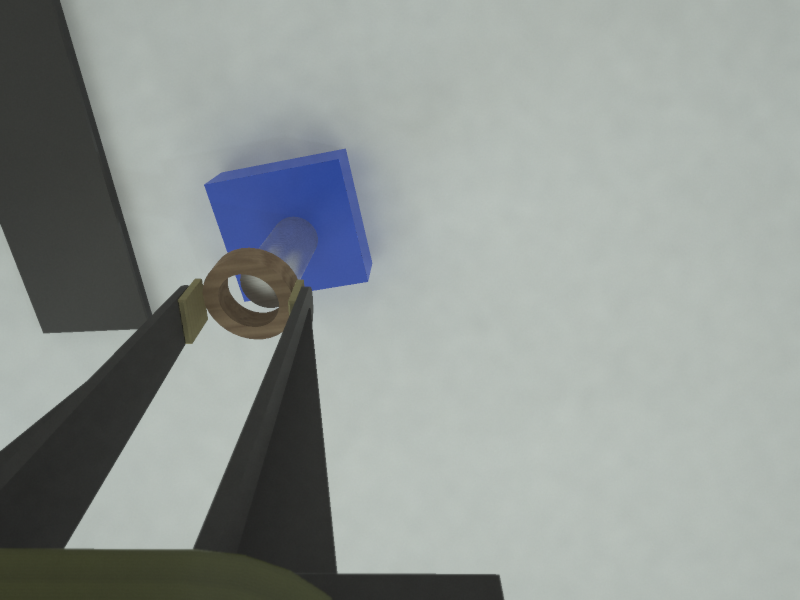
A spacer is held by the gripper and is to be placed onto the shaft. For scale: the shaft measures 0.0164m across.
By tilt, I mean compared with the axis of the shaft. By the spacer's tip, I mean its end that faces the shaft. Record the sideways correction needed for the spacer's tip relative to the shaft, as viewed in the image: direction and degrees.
Left, 3°
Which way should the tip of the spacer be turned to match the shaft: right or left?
Left
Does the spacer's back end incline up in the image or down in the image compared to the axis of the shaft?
down
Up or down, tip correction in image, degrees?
Down 6°
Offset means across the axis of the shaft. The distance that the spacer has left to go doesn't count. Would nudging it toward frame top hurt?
Yes
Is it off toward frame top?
Yes
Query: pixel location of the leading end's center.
[257, 287]
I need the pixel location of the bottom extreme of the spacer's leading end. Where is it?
[263, 324]
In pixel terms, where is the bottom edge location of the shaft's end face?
[270, 308]
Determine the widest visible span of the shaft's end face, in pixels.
56
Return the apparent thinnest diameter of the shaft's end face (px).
48
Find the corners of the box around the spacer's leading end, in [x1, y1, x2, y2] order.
[212, 247, 301, 324]
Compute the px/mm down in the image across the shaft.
3.1
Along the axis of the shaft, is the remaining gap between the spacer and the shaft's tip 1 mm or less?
no
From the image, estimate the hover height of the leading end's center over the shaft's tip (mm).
5
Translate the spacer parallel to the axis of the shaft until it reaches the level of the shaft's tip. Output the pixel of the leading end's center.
[262, 280]
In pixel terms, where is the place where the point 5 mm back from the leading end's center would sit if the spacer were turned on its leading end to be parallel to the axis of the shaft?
[252, 295]
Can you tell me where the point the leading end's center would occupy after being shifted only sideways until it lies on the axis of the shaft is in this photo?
[262, 291]
